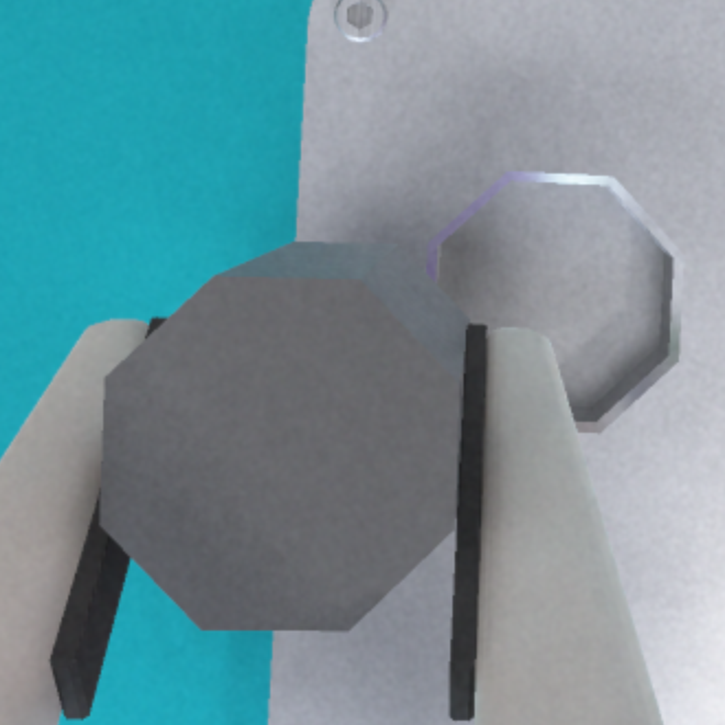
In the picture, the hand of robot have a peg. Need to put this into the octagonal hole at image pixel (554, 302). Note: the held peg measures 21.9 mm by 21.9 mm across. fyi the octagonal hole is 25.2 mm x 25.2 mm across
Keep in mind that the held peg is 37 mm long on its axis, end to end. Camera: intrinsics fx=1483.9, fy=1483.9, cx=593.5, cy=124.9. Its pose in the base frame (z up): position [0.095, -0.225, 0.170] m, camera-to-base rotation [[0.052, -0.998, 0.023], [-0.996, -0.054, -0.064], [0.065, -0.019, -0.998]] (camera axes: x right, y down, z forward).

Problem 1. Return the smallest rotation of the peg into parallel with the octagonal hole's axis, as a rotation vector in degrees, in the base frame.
[0, 0, 0]
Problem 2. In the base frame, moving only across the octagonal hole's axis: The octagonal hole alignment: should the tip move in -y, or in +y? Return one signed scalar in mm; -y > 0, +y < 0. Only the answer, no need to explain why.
+19.2
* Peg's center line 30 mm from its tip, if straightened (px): (295, 433)
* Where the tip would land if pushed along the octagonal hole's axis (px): (368, 332)
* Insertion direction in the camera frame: [-0.07, 0.02, 1.00]
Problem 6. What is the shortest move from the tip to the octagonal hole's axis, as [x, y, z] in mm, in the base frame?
[4.0, -19.2, 0.0]
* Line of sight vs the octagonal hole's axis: 6°
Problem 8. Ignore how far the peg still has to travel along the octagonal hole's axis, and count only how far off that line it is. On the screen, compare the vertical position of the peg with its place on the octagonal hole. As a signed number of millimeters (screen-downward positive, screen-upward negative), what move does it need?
-3.0 mm
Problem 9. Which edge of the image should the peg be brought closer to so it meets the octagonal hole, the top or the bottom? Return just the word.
top
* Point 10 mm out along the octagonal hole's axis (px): (558, 312)
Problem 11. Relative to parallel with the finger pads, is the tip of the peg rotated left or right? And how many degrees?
0°
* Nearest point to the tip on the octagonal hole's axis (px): (565, 332)
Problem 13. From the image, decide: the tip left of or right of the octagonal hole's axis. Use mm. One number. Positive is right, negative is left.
-19.4
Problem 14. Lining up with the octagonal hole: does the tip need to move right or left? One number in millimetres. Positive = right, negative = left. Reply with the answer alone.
+19.4
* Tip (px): (342, 368)
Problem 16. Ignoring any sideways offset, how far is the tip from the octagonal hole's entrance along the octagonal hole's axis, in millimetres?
Hard to tell when looking along the axis: about 16 to 33 mm. A side view would help.
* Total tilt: 0°
